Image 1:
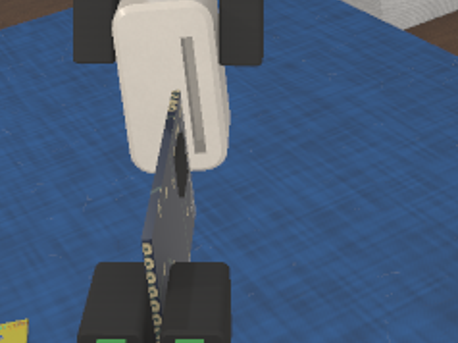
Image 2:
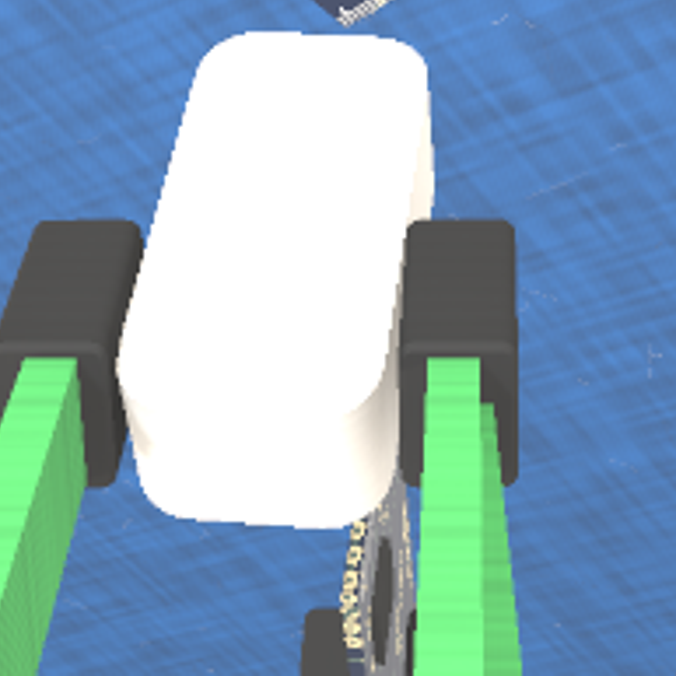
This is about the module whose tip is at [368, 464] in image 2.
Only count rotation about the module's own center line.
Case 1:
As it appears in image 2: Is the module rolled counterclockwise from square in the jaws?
No

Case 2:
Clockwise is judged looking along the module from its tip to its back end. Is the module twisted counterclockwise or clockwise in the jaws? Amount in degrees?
Clockwise, 4°

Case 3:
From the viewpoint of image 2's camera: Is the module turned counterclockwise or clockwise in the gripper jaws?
Clockwise

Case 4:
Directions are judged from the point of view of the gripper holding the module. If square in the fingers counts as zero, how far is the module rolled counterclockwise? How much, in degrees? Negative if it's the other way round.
4
